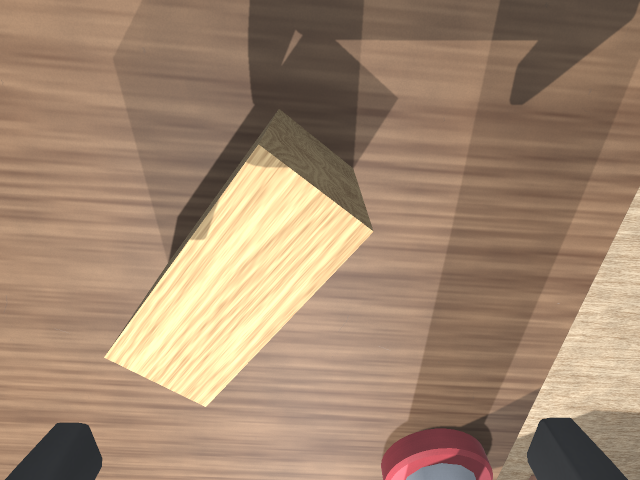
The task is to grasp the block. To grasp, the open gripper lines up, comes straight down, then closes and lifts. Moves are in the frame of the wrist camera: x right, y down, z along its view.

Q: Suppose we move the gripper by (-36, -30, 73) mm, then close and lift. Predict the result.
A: It's held firmly, and lifts cleanly.

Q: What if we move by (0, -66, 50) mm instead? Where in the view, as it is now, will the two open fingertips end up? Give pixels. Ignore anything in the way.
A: (176, 192) and (457, 191)

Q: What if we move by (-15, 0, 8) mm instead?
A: (56, 425) and (458, 421)
